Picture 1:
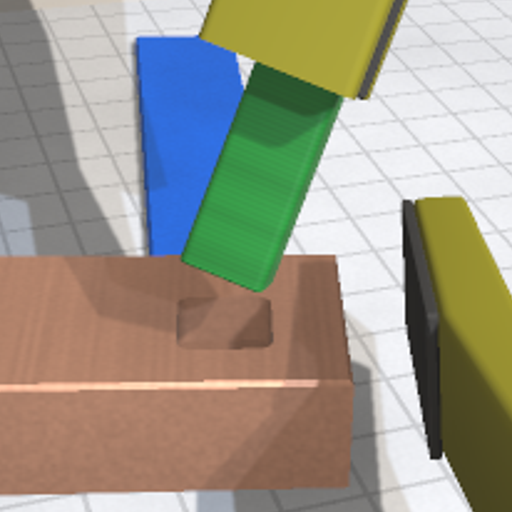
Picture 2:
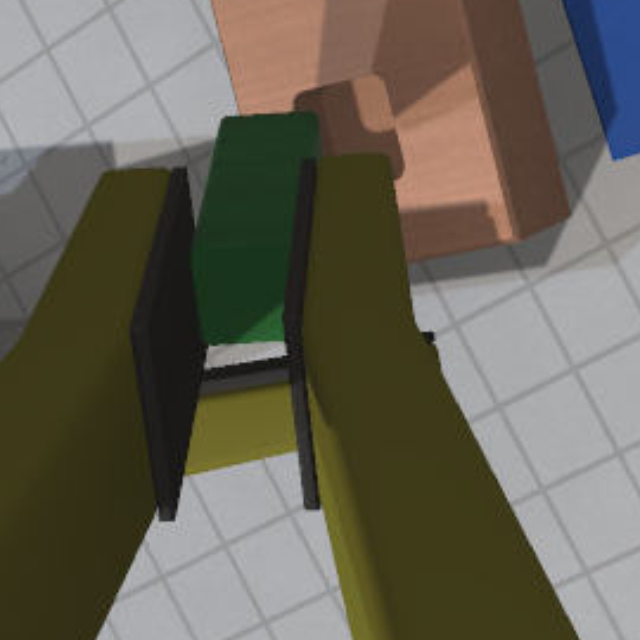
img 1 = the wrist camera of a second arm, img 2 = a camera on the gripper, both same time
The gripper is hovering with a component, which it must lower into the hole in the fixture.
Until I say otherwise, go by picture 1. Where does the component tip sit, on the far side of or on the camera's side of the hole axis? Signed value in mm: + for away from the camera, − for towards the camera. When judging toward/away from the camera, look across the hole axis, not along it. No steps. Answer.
-3.9

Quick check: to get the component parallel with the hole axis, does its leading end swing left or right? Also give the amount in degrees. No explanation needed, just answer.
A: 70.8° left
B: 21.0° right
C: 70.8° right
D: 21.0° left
B

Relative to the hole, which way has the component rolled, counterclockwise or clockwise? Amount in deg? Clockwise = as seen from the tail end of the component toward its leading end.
14.6° clockwise

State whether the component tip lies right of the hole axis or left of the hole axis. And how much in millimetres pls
0.2 mm right

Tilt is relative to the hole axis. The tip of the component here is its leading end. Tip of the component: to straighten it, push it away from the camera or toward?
Away

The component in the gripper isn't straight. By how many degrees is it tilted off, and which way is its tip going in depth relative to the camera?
20.9°, tip toward the camera

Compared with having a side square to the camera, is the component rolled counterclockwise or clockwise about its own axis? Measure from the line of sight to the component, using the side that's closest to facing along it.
Clockwise

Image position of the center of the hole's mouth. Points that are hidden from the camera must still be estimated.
(224, 322)

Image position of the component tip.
(226, 272)

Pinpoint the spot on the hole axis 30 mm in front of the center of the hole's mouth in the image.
(223, 92)

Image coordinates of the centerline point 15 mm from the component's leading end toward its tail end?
(273, 150)

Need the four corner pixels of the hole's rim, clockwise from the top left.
(177, 297), (270, 296), (273, 348), (175, 349)

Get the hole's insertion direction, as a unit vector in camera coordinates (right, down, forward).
[-0.05, 0.87, 0.49]

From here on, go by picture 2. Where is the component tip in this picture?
(273, 157)

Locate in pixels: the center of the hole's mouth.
(348, 135)

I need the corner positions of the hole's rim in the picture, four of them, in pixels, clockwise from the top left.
(288, 94), (381, 71), (408, 177), (315, 198)

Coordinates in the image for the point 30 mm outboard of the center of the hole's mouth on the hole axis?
(196, 178)

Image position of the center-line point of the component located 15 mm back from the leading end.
(263, 221)

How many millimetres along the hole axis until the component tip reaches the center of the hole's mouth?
9.3 mm

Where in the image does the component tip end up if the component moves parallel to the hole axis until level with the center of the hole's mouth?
(317, 145)

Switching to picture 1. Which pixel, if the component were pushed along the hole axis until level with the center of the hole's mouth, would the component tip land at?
(226, 340)
